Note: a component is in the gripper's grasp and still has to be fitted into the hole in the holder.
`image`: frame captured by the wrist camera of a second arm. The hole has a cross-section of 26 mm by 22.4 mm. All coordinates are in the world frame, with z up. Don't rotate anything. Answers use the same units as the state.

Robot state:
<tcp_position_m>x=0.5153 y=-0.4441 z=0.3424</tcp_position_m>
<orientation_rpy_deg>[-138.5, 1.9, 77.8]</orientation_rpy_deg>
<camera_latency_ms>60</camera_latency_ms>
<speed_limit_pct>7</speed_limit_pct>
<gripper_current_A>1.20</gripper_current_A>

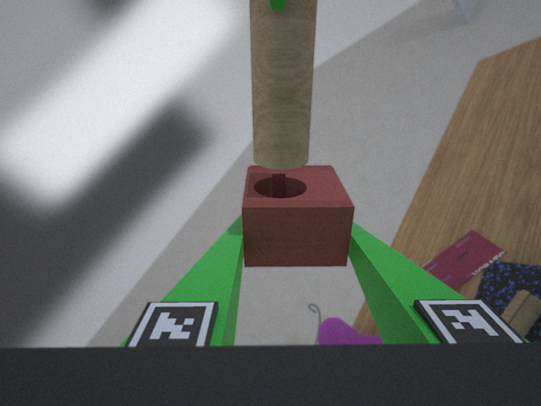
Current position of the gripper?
x=0.5153 y=-0.4441 z=0.3424
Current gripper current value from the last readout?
1.20 A
